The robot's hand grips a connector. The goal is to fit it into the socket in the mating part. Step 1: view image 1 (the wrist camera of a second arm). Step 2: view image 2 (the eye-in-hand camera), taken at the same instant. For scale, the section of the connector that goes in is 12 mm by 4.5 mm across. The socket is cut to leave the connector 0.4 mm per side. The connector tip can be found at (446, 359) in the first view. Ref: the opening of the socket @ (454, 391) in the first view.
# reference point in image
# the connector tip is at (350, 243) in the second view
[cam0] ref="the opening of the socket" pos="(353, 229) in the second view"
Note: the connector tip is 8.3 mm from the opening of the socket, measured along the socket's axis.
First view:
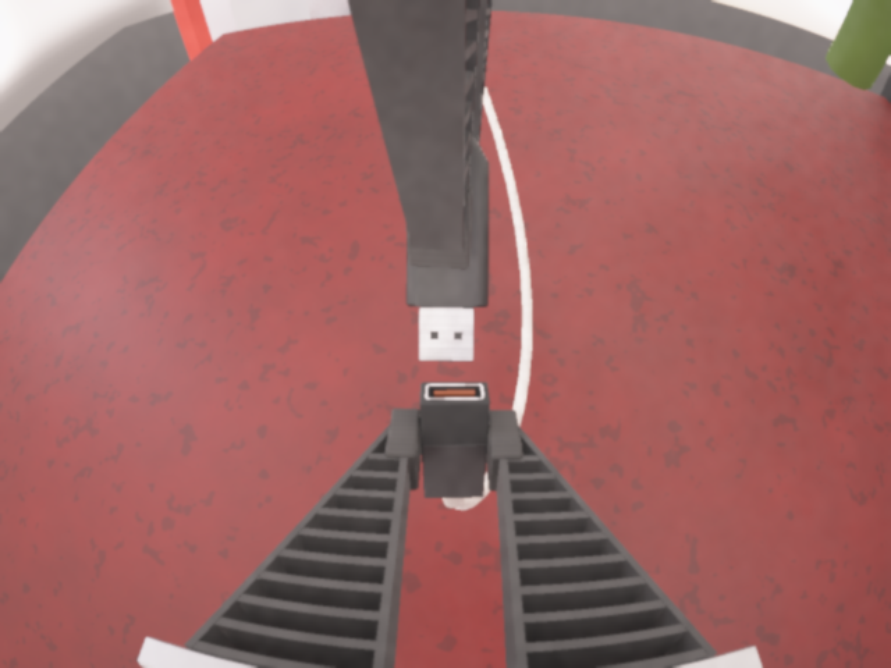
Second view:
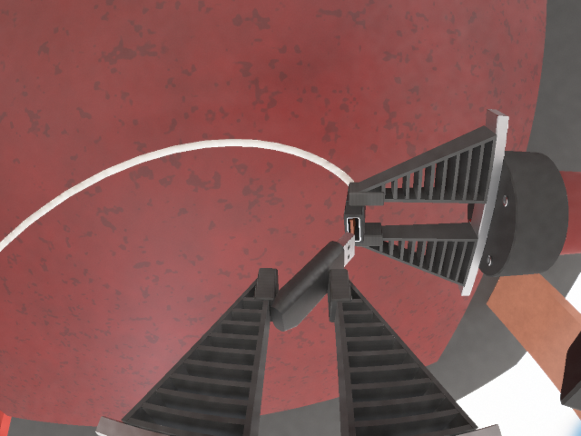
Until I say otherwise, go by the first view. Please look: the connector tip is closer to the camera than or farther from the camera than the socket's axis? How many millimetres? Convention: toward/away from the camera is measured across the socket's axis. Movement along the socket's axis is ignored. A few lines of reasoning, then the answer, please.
The first view: tip at (446, 359), socket at (454, 391)
The second view: tip at (350, 243), socket at (353, 229)
Let g be the gap along the axis, d the offset away from the first view's camera, and s the offset to the right in the first view
s ≈ -1.9 mm
In the first view it looks 7.3 mm out along the axis: 0.81 g + 0.59 d + 0.01 s = 7.3
In the second view it looks -0.7 mm across the axis (right is positive): -0.99 d - 0.12 s = -0.7
Solving: g = 8.4 mm, d = 0.9 mm
So: 0.9 mm farther

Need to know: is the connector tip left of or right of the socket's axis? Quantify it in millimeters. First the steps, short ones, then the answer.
Tip at (446, 359), socket at (454, 391)
Gap along the axis ≈ 8.3 mm
Pushed straight in, it lands at (446, 389)
Its miss has a component of 8.0 px left
Scale that way ≈ 4.23 px/mm
Offset = 8.0 / 4.23 = 1.9 mm
So: 1.9 mm left

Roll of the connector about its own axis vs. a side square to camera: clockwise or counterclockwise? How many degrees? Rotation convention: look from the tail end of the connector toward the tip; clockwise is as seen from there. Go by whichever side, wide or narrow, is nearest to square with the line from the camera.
3° clockwise

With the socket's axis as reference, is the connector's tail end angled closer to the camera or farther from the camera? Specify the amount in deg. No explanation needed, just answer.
25° farther

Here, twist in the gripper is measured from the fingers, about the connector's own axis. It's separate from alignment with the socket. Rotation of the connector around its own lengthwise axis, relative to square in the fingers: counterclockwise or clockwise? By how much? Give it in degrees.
5° counterclockwise

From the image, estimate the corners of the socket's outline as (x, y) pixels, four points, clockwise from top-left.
(427, 385), (480, 385), (482, 398), (427, 398)

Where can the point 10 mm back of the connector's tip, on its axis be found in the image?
(447, 315)

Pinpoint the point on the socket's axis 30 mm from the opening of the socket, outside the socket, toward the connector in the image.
(455, 272)

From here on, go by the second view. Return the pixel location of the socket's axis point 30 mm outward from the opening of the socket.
(348, 272)

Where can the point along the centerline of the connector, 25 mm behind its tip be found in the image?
(319, 276)

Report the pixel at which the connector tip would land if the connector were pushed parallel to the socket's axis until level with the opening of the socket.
(351, 233)

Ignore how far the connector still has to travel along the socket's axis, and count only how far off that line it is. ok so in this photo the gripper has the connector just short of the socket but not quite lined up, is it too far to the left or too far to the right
too far to the left

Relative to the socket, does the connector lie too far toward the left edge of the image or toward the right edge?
It lies too far toward the left edge.
